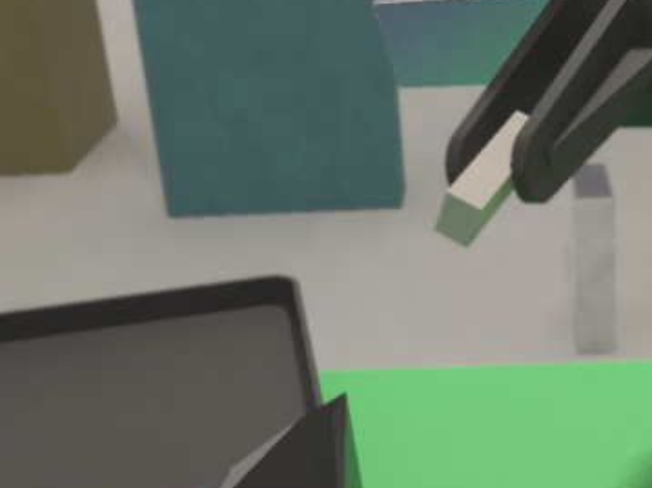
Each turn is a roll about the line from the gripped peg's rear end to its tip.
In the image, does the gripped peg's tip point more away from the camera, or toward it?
Toward
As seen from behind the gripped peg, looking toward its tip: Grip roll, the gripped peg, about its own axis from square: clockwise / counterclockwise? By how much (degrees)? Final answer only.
32° counterclockwise
